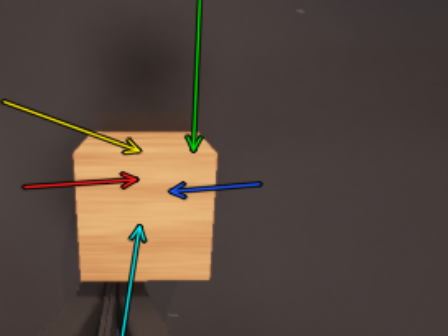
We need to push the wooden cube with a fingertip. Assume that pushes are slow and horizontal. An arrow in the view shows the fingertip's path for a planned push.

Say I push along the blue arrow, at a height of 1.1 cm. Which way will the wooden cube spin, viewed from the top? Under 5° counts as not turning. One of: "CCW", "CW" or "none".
none
